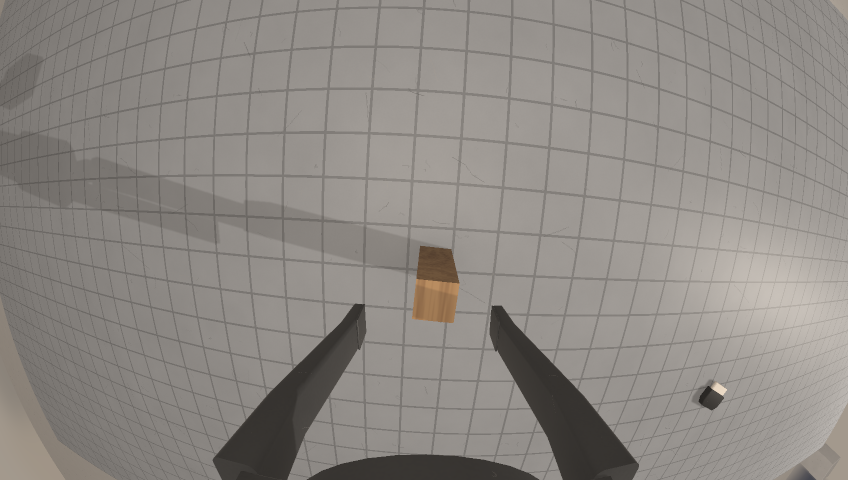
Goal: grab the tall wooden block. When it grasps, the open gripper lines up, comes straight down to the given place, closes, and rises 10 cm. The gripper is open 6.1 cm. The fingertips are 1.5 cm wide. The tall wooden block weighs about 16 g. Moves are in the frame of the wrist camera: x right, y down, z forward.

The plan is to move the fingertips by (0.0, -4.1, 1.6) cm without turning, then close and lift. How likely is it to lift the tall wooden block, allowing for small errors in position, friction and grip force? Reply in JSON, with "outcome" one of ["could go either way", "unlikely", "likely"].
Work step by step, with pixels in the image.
Open fingertips: (370, 235) and (486, 236)
Their height above the table: 3.9 cm
Way in: clear.
Between the pads: nothing. They close 0.7 cm to the side of it.
Answer: {"outcome": "unlikely"}

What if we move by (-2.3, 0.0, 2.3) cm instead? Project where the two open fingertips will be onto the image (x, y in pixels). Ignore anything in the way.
(332, 307) and (441, 310)

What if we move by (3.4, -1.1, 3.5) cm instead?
(433, 287) and (535, 286)

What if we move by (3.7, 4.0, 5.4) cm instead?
(437, 359) and (527, 357)

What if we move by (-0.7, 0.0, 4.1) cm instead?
(365, 303) and (466, 304)
